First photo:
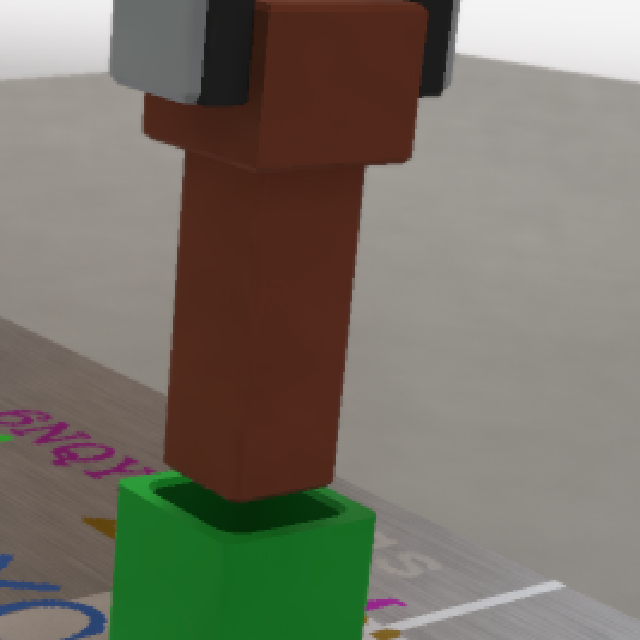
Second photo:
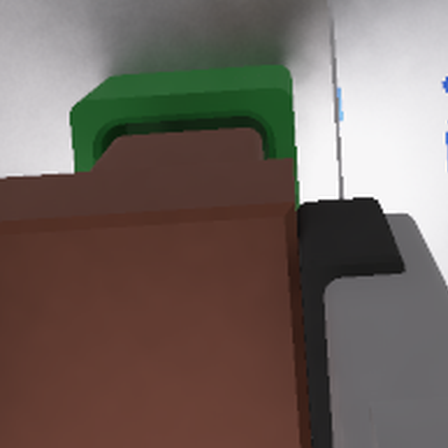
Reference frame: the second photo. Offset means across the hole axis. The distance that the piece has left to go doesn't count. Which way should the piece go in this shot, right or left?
It should go left.
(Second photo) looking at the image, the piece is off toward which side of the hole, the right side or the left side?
the right side
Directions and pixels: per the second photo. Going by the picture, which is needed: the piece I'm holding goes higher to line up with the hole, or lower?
lower
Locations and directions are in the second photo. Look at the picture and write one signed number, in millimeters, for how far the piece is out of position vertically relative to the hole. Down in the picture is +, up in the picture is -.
-0.7 mm
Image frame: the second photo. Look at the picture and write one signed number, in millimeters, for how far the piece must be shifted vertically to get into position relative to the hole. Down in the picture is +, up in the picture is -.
+0.7 mm
